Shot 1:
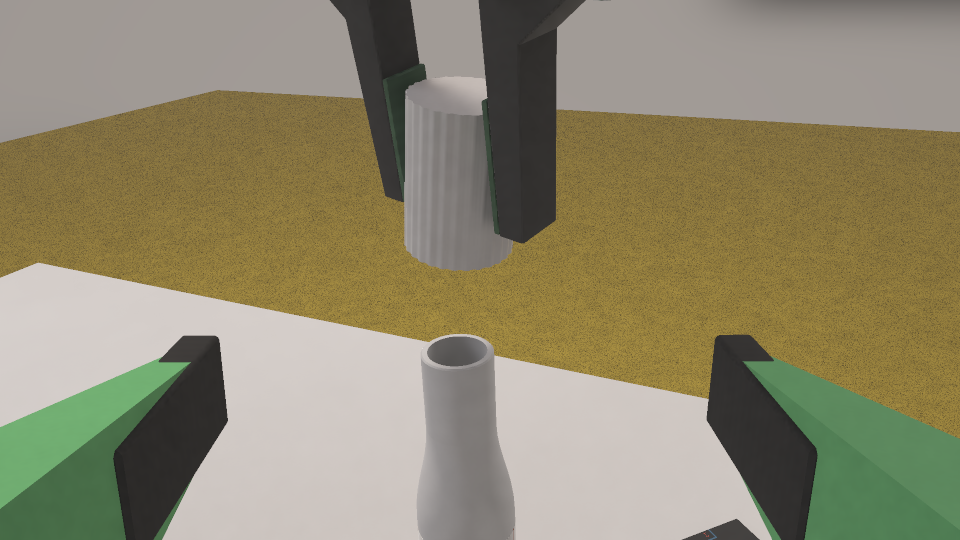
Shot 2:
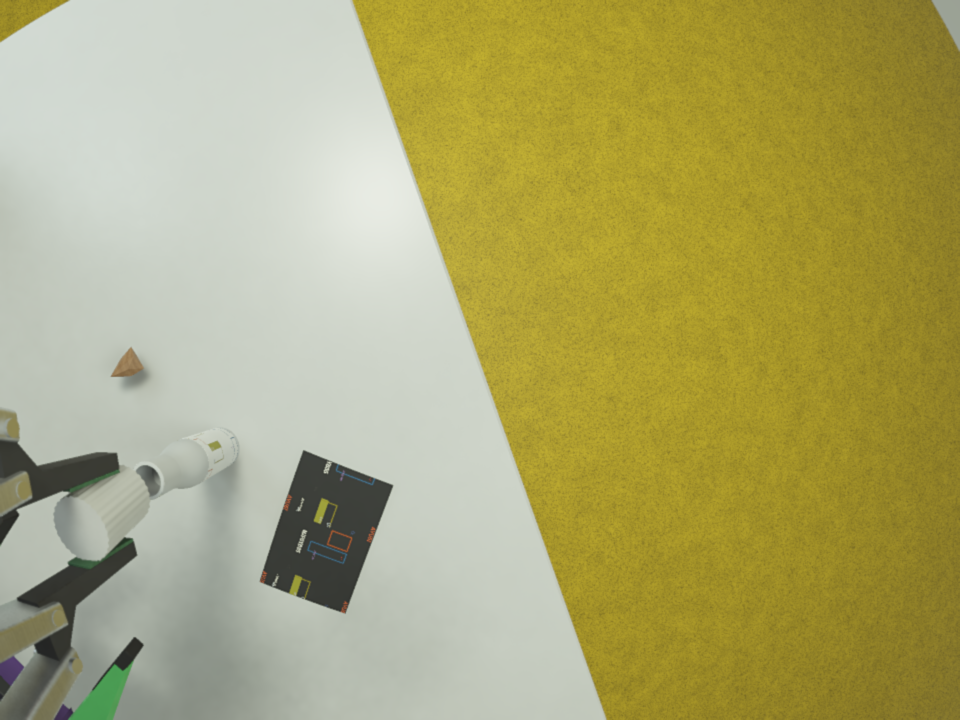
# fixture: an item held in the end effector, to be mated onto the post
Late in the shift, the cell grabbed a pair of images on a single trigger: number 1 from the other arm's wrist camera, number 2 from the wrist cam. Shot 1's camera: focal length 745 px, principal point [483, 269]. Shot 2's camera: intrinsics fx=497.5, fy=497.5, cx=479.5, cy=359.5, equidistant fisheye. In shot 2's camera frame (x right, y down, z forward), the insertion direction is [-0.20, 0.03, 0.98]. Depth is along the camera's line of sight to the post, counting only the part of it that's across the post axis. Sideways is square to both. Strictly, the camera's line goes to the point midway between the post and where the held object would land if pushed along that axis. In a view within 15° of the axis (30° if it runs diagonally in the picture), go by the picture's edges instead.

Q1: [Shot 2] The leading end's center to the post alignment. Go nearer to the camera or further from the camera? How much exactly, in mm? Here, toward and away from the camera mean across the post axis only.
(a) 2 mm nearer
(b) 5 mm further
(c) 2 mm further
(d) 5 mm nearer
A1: c

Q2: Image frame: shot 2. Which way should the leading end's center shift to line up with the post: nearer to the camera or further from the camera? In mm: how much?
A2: 2 mm further

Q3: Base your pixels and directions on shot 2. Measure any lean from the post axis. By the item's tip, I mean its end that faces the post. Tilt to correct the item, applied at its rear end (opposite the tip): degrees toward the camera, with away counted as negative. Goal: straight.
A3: 5°

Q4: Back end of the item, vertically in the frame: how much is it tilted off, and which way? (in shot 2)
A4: 8°, down

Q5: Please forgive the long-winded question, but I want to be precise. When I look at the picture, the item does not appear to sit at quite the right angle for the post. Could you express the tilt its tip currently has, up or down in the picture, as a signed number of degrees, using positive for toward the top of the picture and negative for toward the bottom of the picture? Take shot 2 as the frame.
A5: +8°
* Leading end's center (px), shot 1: [458, 242]
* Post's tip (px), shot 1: [457, 350]
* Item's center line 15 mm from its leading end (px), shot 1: [462, 171]
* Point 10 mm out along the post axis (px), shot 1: [454, 306]
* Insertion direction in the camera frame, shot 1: [0.03, 0.92, 0.40]
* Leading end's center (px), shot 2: [124, 493]
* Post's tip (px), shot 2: [147, 480]
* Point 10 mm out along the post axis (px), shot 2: [135, 486]
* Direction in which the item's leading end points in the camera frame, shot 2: [-0.16, -0.13, 0.98]
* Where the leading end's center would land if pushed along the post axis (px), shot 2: [151, 480]
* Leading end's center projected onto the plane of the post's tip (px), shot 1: [463, 346]
